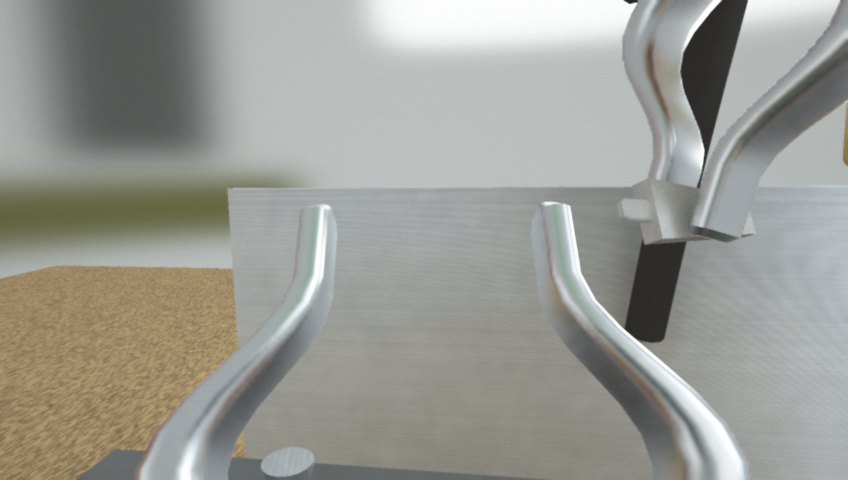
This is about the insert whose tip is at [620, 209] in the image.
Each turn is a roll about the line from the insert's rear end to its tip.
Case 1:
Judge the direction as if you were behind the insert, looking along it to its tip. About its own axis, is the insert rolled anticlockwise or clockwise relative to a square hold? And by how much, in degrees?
clockwise, 27 degrees
